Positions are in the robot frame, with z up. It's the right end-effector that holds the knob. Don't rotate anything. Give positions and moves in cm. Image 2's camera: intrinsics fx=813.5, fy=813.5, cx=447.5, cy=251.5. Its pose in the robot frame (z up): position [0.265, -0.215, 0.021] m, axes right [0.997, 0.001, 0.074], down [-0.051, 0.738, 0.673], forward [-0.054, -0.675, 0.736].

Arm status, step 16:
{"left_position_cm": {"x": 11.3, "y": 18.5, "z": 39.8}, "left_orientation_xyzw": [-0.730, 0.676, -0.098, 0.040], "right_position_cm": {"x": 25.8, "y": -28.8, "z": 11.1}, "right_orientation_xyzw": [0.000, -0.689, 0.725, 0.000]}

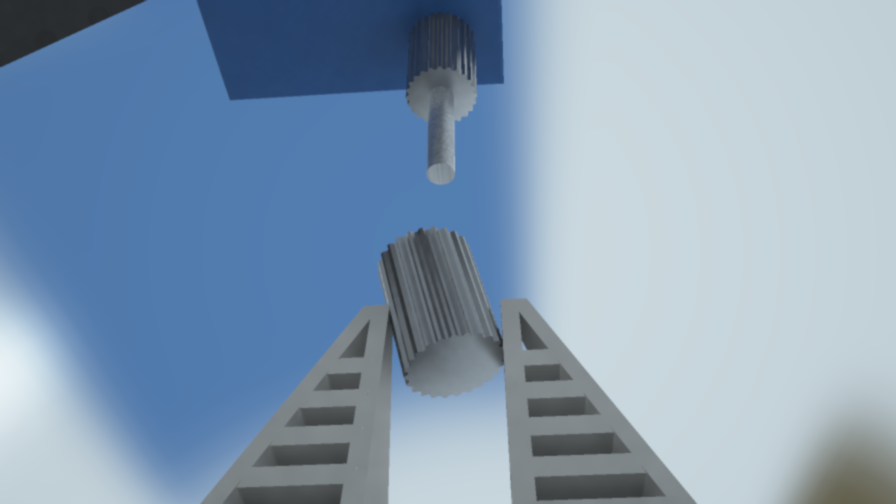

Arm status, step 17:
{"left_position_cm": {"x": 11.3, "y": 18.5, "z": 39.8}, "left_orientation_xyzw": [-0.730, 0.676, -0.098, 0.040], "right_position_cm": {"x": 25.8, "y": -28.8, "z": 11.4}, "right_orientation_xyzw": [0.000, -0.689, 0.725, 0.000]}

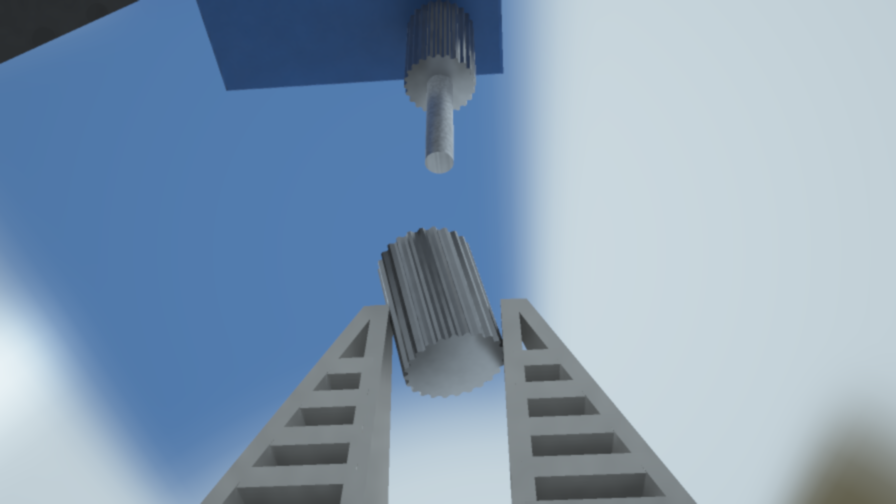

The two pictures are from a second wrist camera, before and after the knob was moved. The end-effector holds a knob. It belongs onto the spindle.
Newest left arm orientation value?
[-0.730, 0.676, -0.098, 0.040]
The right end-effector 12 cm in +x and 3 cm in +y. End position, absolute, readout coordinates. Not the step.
{"x": 37.8, "y": -25.8, "z": 11.4}
